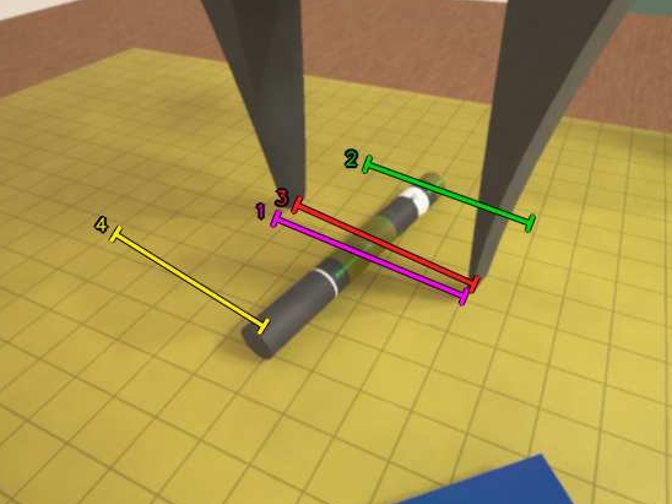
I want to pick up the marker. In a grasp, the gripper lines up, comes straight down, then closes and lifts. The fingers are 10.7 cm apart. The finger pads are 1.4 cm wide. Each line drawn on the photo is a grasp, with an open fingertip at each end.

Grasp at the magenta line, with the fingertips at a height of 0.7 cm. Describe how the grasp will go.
It's held firmly, and lifts cleanly.
